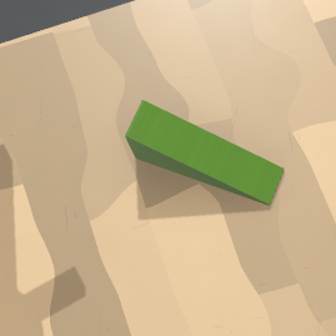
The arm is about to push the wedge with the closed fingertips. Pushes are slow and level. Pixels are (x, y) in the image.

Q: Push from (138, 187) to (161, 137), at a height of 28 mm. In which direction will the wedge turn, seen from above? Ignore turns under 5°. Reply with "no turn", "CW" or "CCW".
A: CW

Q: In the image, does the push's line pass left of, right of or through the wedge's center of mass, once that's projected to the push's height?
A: Left of it

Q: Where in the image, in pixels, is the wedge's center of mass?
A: (187, 150)

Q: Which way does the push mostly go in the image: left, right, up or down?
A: up
